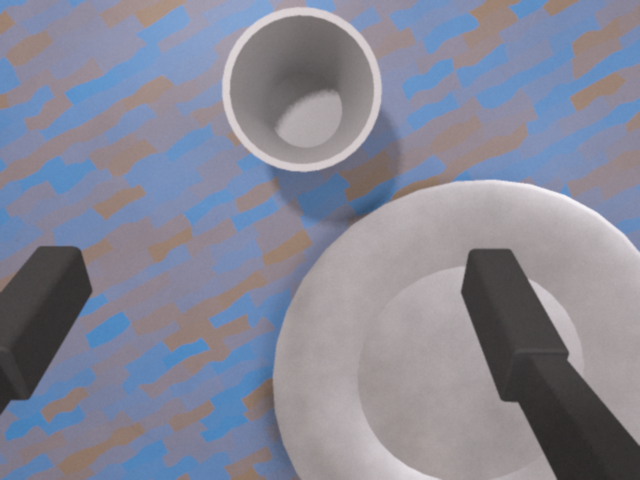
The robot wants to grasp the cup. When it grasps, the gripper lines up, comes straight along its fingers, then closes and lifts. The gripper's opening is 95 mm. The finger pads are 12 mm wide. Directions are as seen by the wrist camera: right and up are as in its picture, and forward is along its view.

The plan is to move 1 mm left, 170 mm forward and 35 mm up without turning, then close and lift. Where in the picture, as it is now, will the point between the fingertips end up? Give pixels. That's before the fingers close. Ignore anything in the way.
(299, 193)

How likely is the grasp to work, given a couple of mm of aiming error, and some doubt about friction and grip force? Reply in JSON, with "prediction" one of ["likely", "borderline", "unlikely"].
{"prediction": "unlikely"}
